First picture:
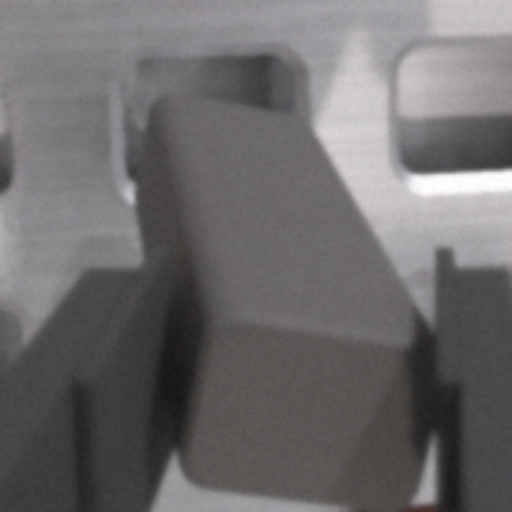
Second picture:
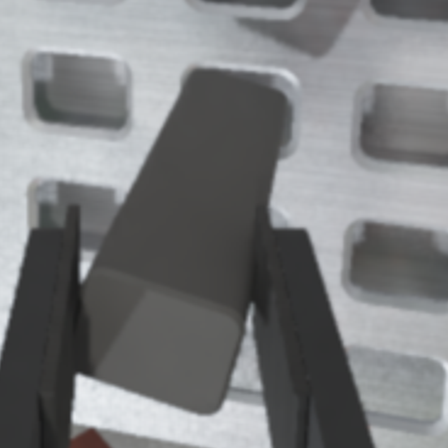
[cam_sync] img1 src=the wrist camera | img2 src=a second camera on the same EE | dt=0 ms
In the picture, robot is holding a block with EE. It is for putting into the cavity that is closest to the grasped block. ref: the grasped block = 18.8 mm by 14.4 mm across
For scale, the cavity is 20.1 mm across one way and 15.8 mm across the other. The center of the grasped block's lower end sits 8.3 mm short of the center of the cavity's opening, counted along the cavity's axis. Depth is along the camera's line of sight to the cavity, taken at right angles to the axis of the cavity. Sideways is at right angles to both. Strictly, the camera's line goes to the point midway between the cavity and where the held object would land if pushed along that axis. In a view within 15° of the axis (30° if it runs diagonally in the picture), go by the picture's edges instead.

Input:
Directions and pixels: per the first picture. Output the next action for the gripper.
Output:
Swing the block's tail end 3.6 deg right and 3.3 deg toward the top of the picture, pivoting on its tip. Roll it 12.7 deg counterclockwise, as seen from its tail end. Move the block 3.1 mm toward the top of the picture. Then slide it straight in.
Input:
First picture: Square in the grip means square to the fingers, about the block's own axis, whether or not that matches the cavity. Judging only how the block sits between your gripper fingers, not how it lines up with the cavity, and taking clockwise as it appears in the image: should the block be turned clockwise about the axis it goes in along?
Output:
No
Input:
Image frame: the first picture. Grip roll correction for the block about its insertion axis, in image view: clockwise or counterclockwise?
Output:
counterclockwise
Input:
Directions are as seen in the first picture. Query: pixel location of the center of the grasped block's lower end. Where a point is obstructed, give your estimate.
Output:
(224, 165)
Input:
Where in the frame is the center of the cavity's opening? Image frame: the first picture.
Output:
(212, 125)
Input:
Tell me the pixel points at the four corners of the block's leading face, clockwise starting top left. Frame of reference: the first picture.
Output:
(157, 94), (312, 123), (288, 233), (135, 207)
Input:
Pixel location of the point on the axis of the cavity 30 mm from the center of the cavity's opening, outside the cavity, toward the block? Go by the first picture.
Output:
(255, 177)
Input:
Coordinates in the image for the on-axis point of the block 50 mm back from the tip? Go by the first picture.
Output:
(276, 310)
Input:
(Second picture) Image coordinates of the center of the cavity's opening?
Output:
(239, 111)
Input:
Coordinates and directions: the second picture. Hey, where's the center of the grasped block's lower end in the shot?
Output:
(231, 113)
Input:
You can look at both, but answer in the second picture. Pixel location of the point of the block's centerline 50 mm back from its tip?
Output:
(187, 242)
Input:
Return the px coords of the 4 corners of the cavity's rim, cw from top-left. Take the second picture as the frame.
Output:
(188, 67), (294, 77), (290, 155), (187, 143)
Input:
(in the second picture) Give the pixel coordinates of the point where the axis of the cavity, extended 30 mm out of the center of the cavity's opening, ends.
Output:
(206, 183)
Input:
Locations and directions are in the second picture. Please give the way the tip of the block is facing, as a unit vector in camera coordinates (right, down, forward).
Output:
[0.20, -0.25, 0.95]
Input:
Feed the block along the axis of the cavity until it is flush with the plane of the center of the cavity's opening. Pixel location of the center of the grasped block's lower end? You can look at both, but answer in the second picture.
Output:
(239, 96)
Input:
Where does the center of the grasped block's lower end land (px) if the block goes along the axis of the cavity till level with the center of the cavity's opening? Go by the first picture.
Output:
(213, 151)
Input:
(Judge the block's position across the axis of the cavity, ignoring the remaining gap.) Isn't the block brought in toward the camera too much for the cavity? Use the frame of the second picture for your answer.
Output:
Yes
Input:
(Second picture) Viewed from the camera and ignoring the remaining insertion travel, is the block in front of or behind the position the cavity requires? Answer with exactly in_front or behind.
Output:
in_front
